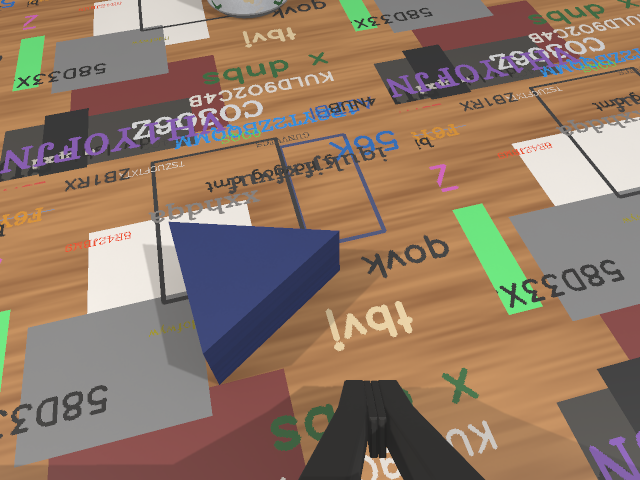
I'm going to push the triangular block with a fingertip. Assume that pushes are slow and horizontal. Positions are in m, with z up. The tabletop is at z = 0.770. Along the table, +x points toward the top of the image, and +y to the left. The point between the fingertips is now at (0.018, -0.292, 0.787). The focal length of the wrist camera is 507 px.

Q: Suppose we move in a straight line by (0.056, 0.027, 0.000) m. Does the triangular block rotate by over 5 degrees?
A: Yes.

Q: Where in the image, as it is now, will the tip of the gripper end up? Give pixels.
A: (286, 245)

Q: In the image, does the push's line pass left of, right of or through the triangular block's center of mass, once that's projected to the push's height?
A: Right of it

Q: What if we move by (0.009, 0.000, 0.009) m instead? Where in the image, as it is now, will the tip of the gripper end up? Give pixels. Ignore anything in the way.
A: (370, 356)
